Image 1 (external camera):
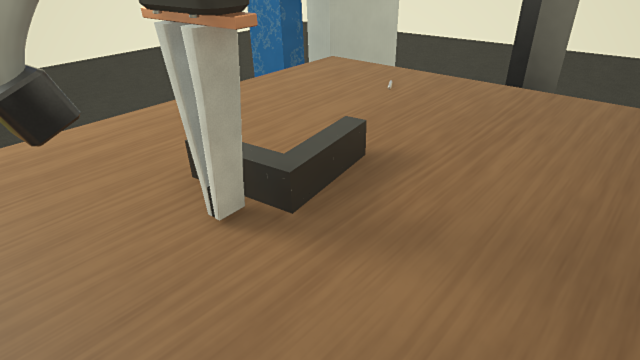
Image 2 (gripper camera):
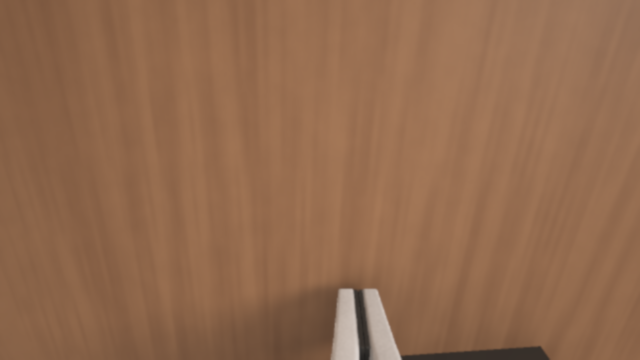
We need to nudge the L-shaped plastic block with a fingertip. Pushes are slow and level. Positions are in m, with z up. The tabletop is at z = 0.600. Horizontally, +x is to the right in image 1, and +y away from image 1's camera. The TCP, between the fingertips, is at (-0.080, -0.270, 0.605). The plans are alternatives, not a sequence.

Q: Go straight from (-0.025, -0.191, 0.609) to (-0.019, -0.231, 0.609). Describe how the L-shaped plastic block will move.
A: It slides, and turns clockwise by about 20° (seen from above).

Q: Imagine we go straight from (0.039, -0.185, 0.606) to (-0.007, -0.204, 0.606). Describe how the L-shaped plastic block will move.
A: It slides, and turns counterclockwise by about 15° (seen from above).
